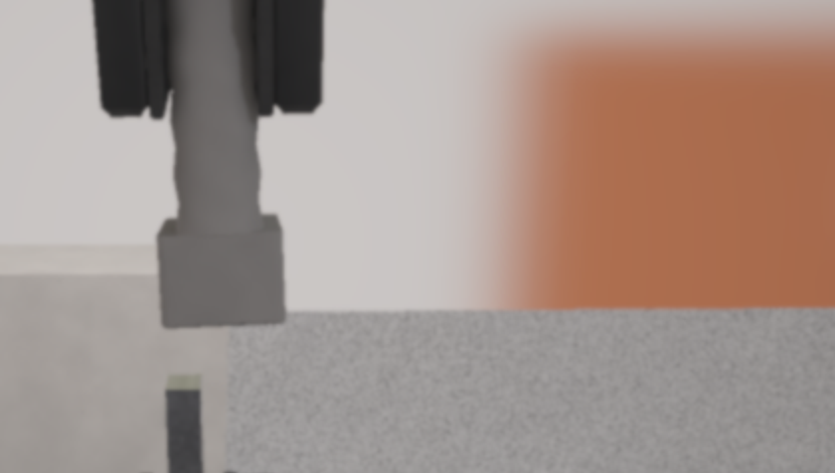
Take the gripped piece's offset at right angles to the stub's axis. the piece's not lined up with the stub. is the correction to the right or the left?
to the left
